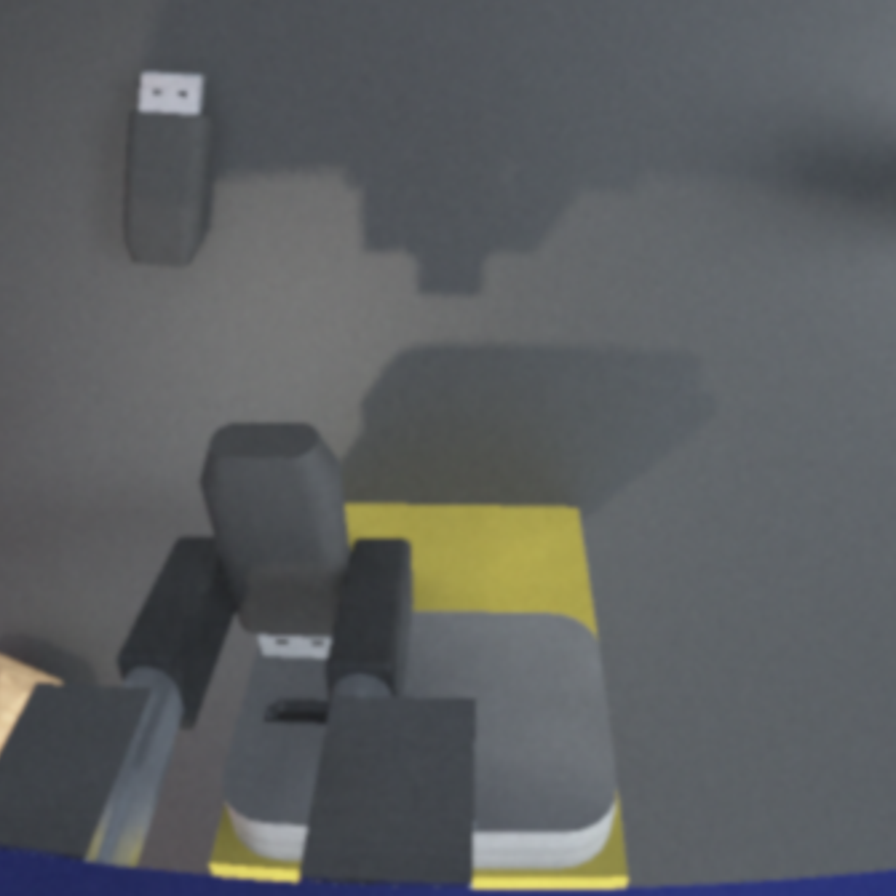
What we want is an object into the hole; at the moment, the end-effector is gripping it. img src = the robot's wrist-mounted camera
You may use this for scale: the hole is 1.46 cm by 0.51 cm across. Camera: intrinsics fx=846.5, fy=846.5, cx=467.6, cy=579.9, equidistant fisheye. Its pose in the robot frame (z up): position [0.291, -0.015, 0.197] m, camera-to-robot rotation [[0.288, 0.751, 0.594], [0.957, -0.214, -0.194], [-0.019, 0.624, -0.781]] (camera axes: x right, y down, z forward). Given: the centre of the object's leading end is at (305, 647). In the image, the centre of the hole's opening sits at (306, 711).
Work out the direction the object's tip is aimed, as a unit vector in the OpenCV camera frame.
[-0.02, 0.66, 0.75]
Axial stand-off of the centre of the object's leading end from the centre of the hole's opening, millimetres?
19.9 mm
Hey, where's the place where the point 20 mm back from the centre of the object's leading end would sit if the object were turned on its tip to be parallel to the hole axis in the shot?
(290, 555)
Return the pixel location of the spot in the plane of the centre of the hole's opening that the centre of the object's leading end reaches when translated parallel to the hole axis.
(318, 723)
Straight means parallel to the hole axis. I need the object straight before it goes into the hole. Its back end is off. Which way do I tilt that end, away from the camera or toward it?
Away from the camera.
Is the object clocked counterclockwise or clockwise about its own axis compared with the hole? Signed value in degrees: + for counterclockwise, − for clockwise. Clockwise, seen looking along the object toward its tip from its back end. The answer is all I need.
0.0
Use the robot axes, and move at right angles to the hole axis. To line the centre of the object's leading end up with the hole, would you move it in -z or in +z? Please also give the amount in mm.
2.9 mm -z
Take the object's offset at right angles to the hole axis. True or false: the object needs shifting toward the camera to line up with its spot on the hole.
False
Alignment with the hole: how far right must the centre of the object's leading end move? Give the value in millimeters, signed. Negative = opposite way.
-1.9
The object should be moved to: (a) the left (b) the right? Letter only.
a
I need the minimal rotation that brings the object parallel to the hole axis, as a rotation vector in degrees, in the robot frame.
[-3, -10, 1]
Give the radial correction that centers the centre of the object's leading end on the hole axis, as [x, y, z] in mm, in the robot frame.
[-0.8, -2.7, -2.9]
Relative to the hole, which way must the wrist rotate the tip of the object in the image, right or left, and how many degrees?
Left, 2.0 degrees
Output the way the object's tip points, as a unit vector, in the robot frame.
[0.94, -0.30, -0.17]
